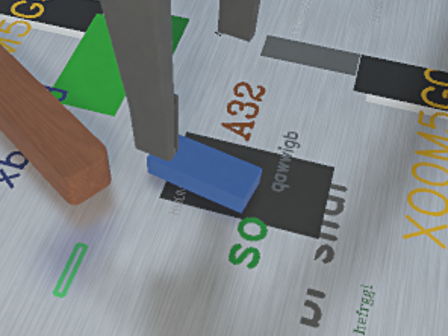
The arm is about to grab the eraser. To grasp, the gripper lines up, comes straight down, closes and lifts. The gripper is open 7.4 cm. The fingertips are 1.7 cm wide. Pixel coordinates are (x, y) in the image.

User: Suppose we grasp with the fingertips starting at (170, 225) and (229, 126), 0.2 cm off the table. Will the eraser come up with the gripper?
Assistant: Yes.
